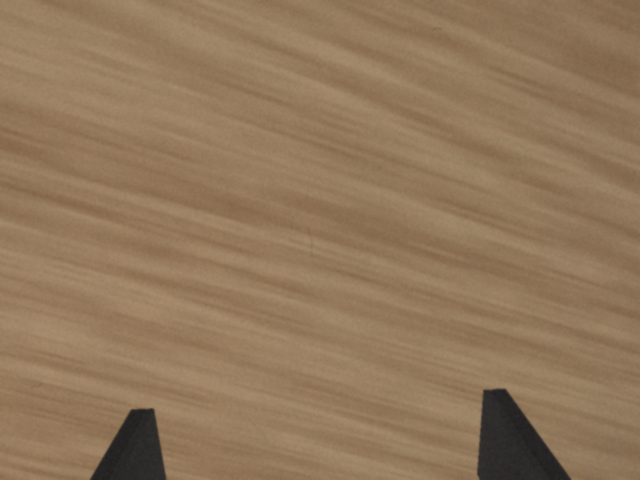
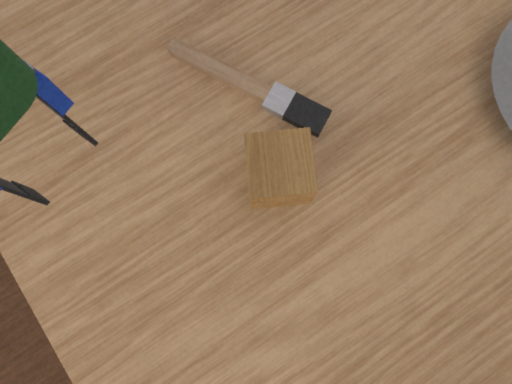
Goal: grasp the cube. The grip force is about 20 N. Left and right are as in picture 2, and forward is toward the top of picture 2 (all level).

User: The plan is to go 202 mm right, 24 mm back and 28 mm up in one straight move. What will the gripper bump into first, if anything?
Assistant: Nothing
